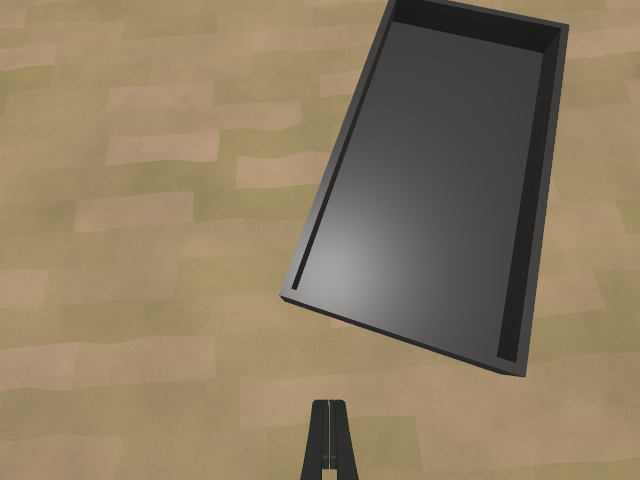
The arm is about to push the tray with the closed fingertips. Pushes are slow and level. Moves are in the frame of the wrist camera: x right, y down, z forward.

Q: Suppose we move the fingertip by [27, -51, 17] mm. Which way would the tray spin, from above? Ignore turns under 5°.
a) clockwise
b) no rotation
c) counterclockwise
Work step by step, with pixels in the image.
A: The push goes from [329, 404] to [390, 266].
In the image, it goes mostly up.
The center of mass is at [435, 156]. Projected to the push's height, it's at [441, 145].
The push's line passes through the center of mass.
Pushing up, through the center of mass, slides it with almost no turn.
Answer: b
